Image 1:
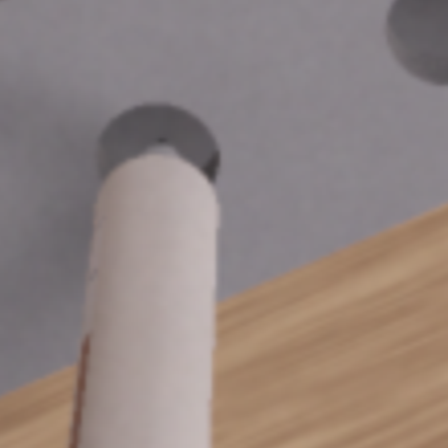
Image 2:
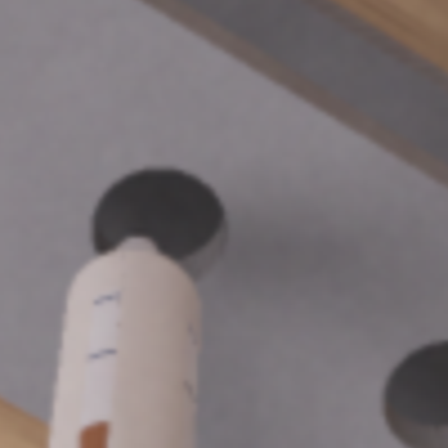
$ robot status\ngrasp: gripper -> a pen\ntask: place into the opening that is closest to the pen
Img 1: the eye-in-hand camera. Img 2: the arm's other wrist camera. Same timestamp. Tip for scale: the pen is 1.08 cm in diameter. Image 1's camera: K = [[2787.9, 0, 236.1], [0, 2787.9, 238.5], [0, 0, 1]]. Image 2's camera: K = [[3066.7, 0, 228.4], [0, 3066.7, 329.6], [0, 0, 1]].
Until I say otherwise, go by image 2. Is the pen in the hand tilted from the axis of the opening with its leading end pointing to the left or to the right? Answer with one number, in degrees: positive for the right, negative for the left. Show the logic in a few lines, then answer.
Leading end at (139, 236)
30 mm back along its center line: (125, 402)
If it were straight, that would be at (140, 395)
The difference has a component of 14.9 px to the left
At about 13.02 px/mm, that's 14.9 / 13.02 = 1.1 mm
Its back end leans asin(1.1 / 30) = 2° that way, so its leading end points to the right
=> 2
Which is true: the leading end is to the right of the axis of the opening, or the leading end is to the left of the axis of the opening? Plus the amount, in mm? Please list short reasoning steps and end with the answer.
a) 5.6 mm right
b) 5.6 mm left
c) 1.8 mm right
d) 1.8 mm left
Leading end at (139, 236), opening at (159, 230)
Gap along the axis ≈ 0.2 mm
Pushed straight in, it lands at (139, 235)
Its miss has a component of 20.6 px to the left
Scale that way ≈ 11.68 px/mm
Offset = 20.6 / 11.68 = 1.8 mm
=> d
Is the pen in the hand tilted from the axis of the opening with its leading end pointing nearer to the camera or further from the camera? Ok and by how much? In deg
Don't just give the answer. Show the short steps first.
If it were straight, the pen would be seen about 24° from end-on
It's seen about 25° from end-on
Its back end leans 25 - 24 = 1° further from the camera, so its leading end points nearer to the camera
=> 1 degree nearer
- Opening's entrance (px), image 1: (157, 159)
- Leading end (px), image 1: (162, 143)
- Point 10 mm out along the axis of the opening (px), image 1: (153, 210)
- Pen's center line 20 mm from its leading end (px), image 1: (154, 240)
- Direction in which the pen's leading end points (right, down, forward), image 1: [0.01, -0.45, 0.89]
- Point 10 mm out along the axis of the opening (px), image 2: (160, 279)
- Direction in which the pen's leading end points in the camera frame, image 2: [0.01, -0.45, 0.89]
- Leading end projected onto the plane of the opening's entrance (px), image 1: (162, 142)
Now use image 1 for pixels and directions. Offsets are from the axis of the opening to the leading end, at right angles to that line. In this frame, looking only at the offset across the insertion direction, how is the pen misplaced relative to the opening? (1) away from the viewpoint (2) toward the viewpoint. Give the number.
2
